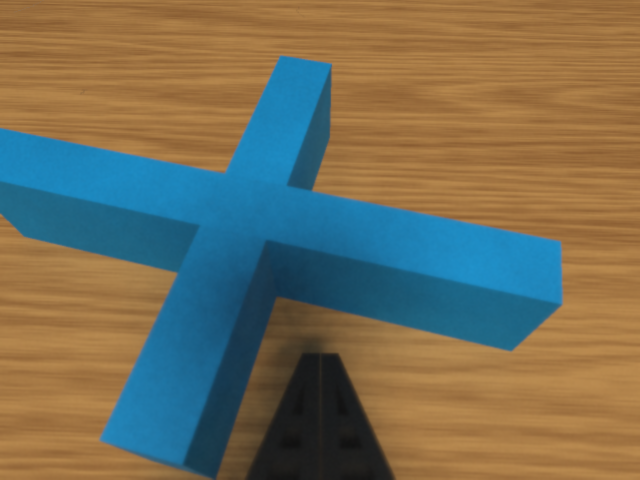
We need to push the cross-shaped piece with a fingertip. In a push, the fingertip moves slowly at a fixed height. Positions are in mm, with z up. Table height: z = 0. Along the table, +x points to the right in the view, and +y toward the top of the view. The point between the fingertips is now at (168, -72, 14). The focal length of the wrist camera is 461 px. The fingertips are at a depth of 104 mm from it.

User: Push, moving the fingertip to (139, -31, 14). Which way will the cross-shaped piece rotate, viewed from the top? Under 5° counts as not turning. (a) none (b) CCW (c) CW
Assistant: c

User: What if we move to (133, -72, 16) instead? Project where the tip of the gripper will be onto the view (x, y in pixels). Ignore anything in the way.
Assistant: (164, 380)

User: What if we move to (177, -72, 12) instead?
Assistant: (360, 385)
